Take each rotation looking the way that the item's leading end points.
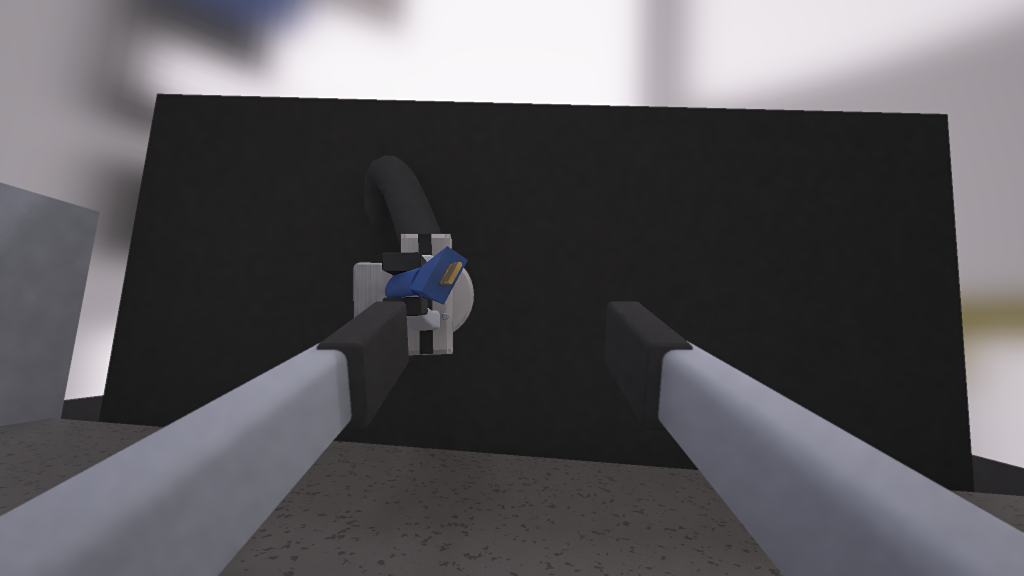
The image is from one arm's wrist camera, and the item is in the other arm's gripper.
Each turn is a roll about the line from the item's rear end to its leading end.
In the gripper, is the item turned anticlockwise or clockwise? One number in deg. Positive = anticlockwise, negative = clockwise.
31
